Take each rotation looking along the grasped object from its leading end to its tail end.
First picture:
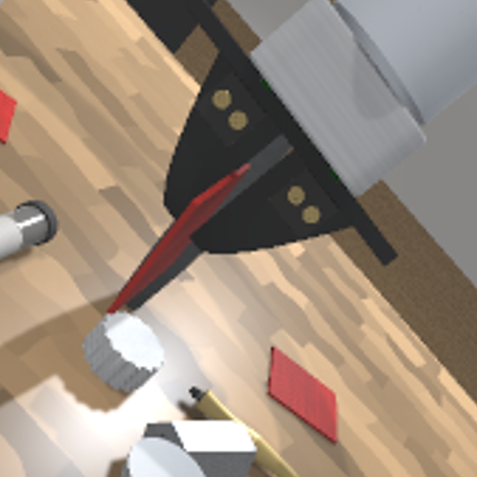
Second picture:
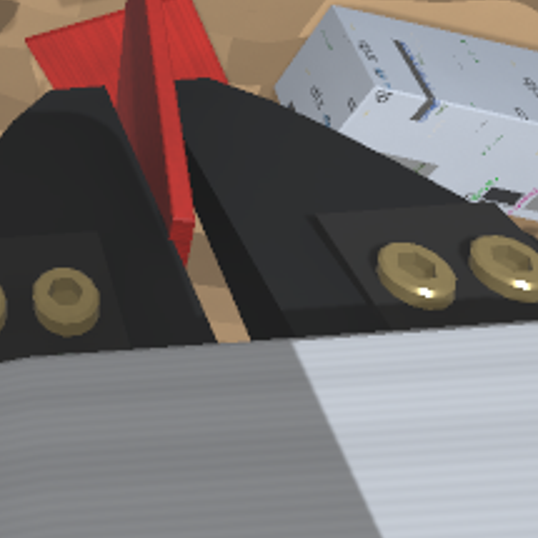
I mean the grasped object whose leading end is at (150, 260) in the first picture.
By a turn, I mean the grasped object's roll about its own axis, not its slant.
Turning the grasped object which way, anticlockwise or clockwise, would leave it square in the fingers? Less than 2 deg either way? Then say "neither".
clockwise
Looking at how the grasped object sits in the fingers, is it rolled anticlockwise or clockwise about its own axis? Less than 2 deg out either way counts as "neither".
anticlockwise
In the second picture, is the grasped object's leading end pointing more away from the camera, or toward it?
away
